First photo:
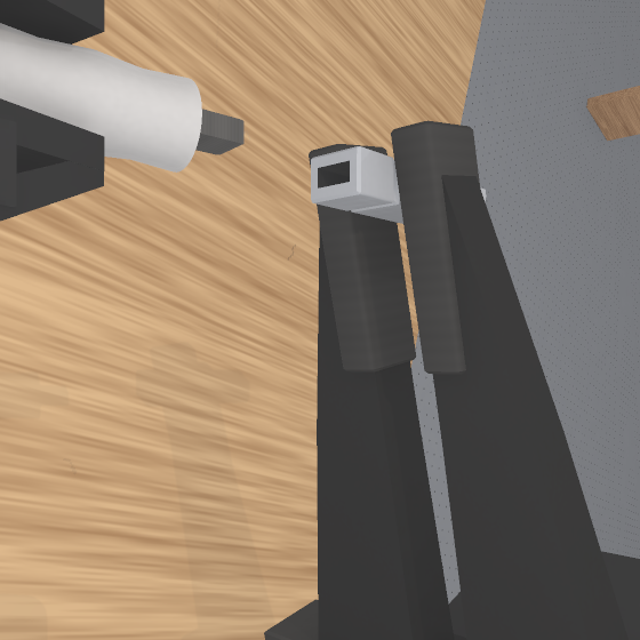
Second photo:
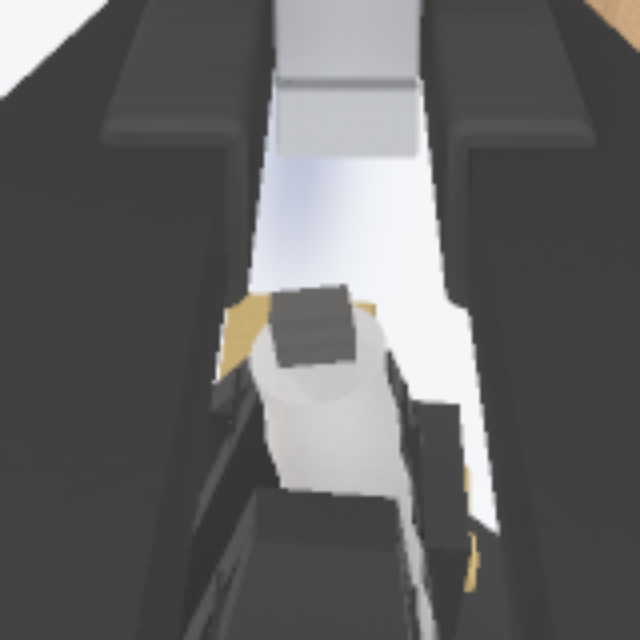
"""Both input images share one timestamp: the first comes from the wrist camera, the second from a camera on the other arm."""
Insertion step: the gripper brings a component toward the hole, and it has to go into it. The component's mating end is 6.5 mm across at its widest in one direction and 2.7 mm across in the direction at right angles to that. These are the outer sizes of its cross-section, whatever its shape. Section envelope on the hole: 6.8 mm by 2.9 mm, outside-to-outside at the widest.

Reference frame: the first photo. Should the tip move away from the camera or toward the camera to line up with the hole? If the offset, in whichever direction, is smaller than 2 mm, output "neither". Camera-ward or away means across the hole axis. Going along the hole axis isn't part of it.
Away

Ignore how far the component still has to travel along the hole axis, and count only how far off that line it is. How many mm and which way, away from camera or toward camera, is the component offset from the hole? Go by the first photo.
3.1 mm toward the camera.

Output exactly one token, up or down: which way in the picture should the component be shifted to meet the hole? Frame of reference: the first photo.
down

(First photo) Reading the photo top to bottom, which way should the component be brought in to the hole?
Toward the bottom

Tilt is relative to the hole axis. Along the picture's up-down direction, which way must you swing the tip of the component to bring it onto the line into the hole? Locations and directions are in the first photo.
Downward

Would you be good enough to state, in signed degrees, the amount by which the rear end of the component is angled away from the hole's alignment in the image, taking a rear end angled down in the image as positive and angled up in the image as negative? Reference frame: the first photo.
+2°

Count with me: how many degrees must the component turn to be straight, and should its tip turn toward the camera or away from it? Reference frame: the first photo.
8 degrees, away from the camera.
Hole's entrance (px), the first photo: [333, 174]
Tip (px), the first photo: [231, 138]
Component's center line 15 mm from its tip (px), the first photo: [77, 100]
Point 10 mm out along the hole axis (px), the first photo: [269, 156]
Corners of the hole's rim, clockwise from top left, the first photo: [317, 168], [349, 160], [349, 181], [317, 188]
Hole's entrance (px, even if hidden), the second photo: [347, 131]
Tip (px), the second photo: [307, 300]
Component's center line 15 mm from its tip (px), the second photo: [333, 431]
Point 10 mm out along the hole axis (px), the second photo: [346, 231]
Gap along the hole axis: 17.1 mm
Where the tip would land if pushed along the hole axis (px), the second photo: [306, 132]
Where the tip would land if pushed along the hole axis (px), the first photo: [348, 172]
